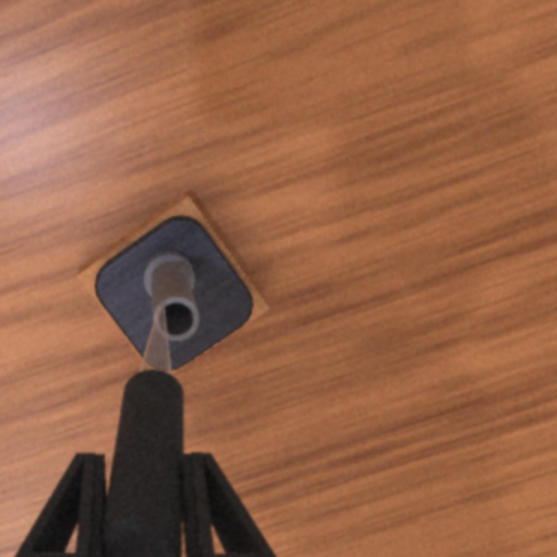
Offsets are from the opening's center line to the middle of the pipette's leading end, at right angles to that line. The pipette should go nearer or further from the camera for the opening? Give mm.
Further, 4.1 mm.
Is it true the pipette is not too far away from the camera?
Yes
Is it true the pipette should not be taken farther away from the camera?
No
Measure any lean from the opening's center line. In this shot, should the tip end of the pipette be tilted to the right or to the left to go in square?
It should be tilted to the left.
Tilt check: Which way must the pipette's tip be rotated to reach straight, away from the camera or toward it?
The tip must be rotated 8° away from the camera.
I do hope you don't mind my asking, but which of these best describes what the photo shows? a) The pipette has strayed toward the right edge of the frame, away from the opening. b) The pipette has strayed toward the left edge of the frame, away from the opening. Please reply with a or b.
b
